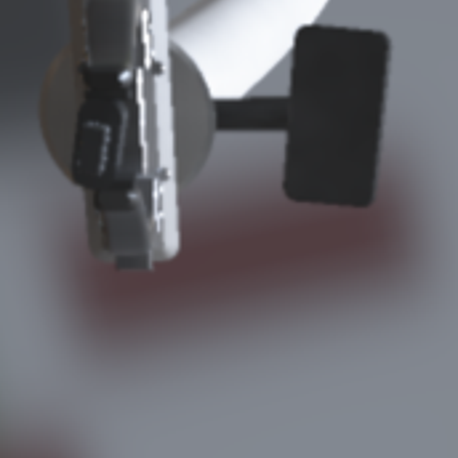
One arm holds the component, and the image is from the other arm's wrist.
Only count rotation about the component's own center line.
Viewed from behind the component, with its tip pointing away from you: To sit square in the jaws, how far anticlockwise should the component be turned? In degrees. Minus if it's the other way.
-12
